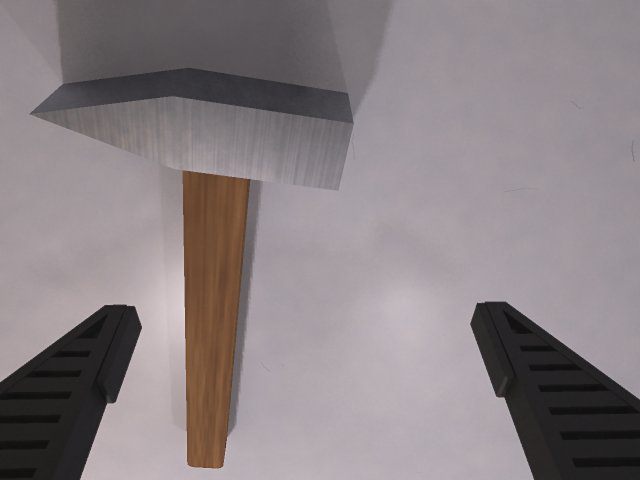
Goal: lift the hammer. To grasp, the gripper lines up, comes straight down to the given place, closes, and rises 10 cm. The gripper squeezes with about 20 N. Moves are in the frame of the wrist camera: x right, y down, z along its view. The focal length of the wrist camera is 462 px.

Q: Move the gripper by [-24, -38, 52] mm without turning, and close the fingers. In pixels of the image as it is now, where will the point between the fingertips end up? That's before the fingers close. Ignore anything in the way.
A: [235, 171]

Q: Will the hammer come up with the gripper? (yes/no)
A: yes
